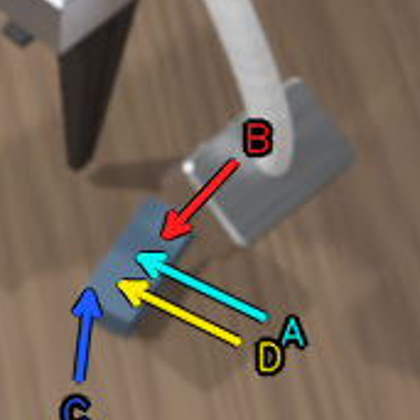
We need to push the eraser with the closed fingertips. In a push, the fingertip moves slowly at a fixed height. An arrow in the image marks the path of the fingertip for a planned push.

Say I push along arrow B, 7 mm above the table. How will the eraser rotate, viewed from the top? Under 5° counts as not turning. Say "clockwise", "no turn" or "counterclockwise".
no turn
